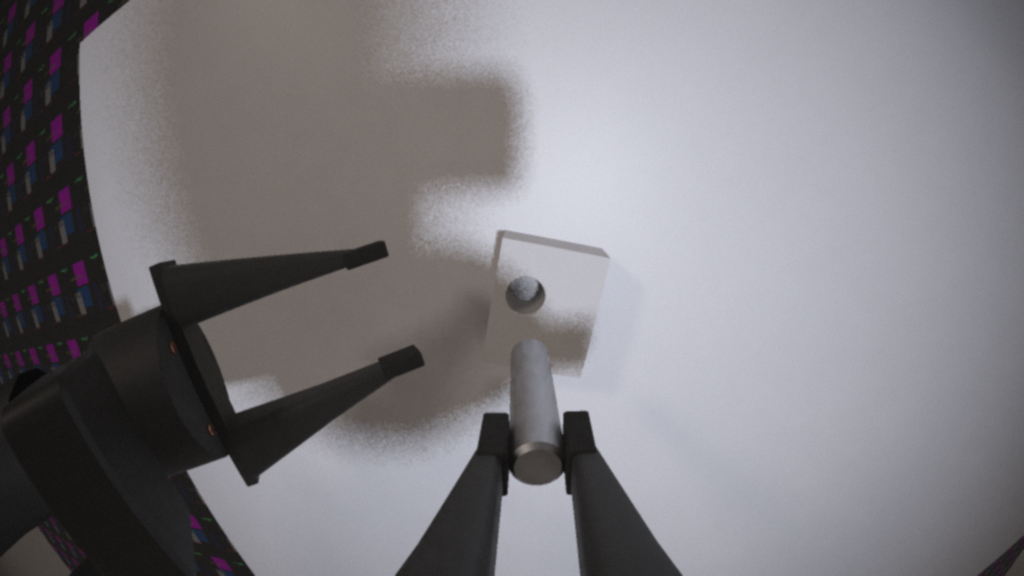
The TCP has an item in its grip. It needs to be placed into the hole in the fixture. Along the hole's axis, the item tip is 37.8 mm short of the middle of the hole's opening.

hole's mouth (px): (525, 296)
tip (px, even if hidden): (529, 354)
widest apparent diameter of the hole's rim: 40 px
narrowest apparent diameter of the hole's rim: 38 px
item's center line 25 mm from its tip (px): (532, 388)
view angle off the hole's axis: 17 degrees
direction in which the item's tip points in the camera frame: [0.01, -0.27, 0.96]
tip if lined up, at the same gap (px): (524, 328)

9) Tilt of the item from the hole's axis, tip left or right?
left

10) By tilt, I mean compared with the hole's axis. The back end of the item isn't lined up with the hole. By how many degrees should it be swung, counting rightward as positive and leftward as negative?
-2°

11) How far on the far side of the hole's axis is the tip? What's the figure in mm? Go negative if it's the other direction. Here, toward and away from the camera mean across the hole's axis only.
10

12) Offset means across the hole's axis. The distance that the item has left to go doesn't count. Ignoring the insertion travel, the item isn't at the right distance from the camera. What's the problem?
It's too far from the camera.

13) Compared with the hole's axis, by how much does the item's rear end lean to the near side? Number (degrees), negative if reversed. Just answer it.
1
